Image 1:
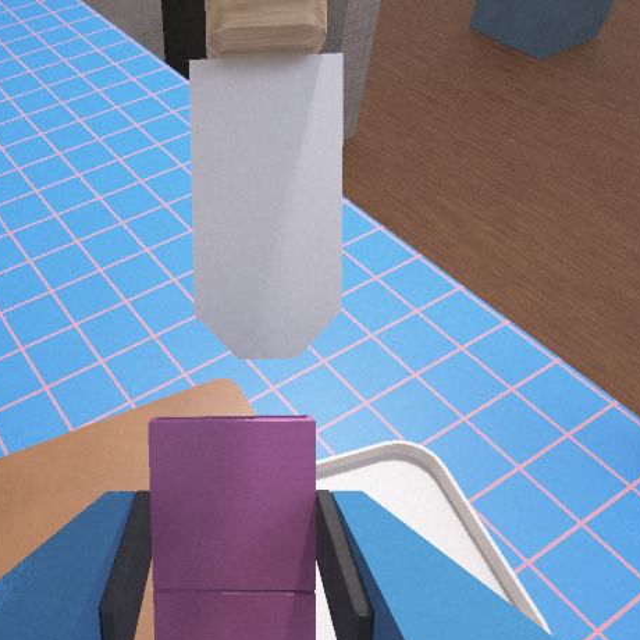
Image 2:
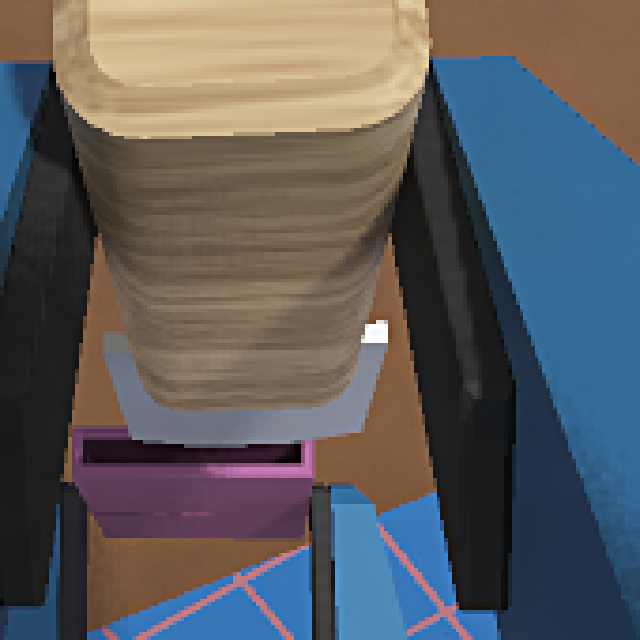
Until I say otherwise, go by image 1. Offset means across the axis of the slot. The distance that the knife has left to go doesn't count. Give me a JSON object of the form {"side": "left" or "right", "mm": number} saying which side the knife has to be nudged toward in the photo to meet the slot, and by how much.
{"side": "left", "mm": 6.6}
